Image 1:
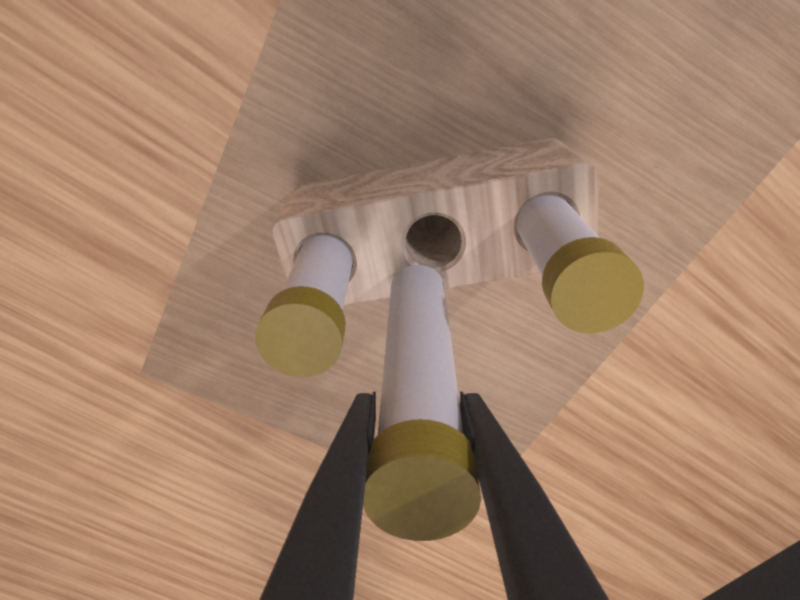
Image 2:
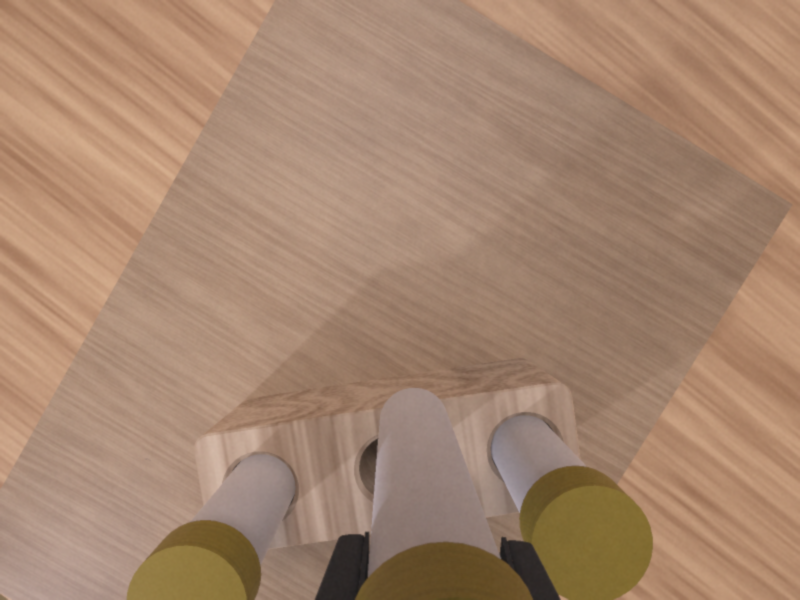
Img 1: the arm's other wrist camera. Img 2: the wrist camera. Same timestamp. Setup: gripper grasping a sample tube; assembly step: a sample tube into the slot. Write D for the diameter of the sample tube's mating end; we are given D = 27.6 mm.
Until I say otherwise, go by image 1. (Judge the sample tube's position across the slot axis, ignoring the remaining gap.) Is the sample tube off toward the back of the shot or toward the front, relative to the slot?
Toward the back

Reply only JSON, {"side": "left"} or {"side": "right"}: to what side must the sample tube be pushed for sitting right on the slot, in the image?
{"side": "right"}
